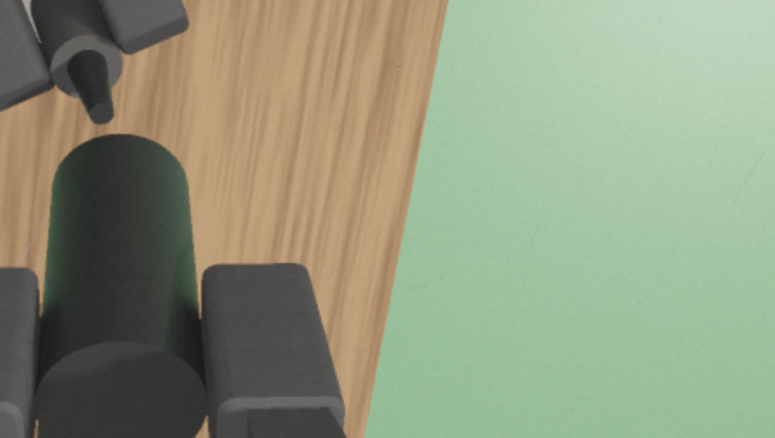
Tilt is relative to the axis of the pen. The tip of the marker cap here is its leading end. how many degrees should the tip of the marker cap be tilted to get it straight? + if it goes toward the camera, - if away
+7°
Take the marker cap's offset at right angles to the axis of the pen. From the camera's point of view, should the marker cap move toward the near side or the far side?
Toward the far side.
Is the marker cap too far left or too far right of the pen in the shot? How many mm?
Left, 1 mm
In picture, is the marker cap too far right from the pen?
No
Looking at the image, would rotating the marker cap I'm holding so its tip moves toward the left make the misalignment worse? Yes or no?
No
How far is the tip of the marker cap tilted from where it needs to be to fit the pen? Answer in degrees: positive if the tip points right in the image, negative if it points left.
+9°
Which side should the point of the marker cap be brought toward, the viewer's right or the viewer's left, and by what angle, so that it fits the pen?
The viewer's left, 9°
